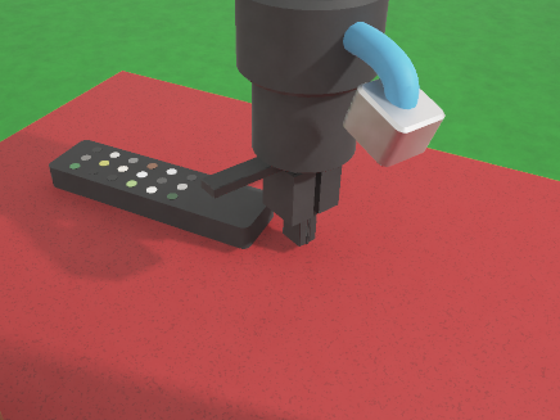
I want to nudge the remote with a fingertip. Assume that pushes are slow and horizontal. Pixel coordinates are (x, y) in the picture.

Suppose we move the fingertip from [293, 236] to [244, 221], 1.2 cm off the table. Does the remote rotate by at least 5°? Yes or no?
No
